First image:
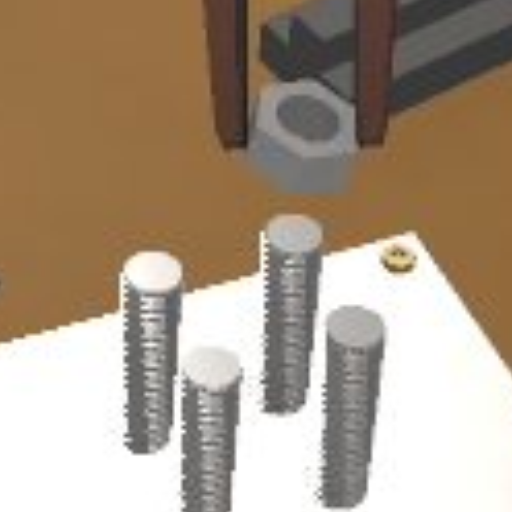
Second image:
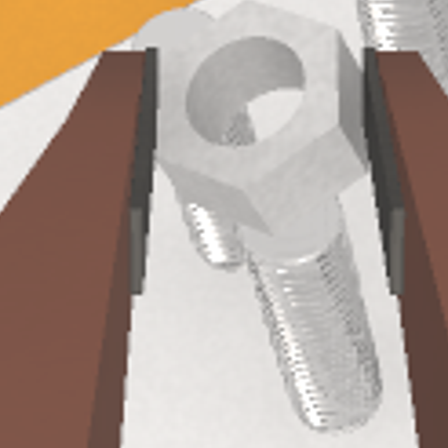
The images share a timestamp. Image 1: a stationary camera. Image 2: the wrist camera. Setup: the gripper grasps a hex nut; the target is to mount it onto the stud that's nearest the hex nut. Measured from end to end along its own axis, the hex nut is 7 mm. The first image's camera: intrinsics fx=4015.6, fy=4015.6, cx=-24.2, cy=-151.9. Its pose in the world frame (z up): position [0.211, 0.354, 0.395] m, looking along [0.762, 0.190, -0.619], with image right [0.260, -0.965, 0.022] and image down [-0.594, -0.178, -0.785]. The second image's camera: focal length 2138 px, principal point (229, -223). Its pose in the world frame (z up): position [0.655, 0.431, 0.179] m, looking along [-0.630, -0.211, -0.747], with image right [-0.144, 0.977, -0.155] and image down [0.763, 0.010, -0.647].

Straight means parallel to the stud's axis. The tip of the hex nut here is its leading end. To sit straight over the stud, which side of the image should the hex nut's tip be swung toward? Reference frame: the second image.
Left

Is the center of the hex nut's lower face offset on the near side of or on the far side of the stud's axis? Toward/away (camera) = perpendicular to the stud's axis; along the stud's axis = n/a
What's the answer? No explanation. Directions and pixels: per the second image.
Near side

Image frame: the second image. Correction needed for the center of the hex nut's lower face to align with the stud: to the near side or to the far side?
Far side
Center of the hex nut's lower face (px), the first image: (294, 156)
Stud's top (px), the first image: (294, 233)
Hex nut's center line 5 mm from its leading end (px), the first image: (305, 128)
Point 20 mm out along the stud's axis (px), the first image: (305, 116)
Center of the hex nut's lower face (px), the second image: (277, 142)
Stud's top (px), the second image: (288, 215)
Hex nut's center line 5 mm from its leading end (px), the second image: (253, 104)
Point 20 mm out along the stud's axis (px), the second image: (248, 65)
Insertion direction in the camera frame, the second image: [0.15, 0.65, 0.75]
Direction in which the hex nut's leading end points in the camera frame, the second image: [0.34, 0.62, 0.71]
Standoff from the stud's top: 12.0 mm
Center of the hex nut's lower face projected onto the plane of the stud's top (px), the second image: (300, 228)
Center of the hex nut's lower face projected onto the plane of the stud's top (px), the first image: (287, 226)

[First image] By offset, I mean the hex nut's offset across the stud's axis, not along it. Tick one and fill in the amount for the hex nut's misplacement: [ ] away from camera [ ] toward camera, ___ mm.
Away from camera, 1.1 mm
